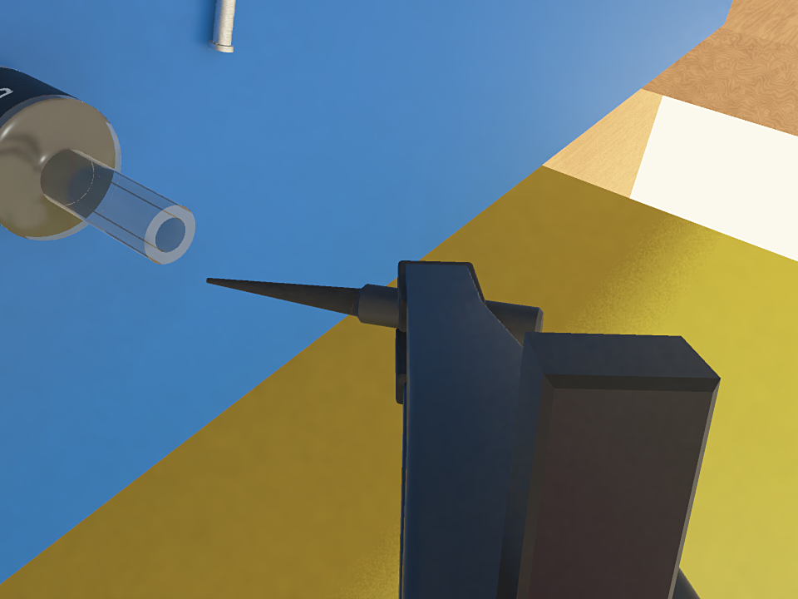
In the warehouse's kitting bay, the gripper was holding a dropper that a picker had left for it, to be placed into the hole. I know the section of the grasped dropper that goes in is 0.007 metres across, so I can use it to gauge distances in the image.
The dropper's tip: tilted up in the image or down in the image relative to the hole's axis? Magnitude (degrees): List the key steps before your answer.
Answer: Tip at (207, 280)
50 mm back along its center line: (392, 307)
If it were straight, that would be at (359, 368)
The difference has a component of 70.2 px up in the image
At about 4.28 px/mm, that's 70.2 / 4.28 = 16.4 mm
Its rear end leans asin(16.4 / 50) = 19° that way, so its tip points down in the image
Answer: 19° down

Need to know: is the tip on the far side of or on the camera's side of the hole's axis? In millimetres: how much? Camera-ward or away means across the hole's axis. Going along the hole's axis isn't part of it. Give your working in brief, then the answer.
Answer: Tip at (207, 280), hole at (170, 235)
Gap along the axis ≈ 12.0 mm
Pushed straight in, it lands at (176, 262)
Its miss has a component of 19.0 px away from the camera
Scale that way ≈ 2.69 px/mm
Offset = 19.0 / 2.69 = 7.1 mm
Answer: 7.1 mm to the far side

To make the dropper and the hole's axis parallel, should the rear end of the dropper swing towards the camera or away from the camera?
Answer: towards
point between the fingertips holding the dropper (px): (433, 308)
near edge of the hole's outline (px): (158, 228)
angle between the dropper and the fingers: 72°
